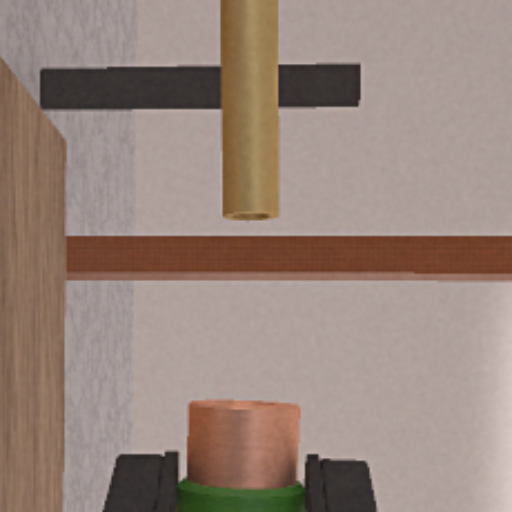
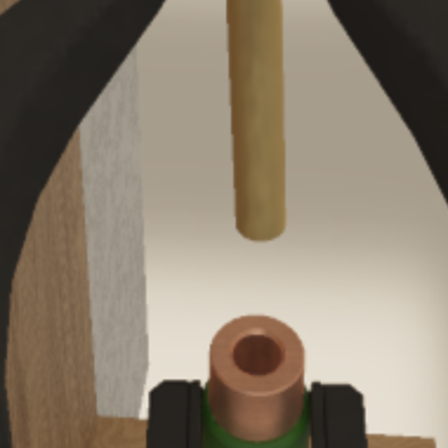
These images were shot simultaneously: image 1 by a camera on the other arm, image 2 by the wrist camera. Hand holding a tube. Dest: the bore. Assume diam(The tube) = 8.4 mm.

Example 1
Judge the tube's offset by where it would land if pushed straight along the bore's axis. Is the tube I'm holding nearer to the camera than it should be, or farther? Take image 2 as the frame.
It's farther than it should be.
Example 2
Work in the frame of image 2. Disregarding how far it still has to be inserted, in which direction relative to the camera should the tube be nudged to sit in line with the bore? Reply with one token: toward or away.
toward
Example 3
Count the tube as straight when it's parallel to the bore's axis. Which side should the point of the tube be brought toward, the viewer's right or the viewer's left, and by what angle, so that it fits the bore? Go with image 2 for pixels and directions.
The viewer's left, 3°
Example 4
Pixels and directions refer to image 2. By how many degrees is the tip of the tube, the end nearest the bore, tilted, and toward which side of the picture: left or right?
3° to the right
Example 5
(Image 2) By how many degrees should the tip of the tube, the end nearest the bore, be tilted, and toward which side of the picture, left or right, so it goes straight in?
3° to the left
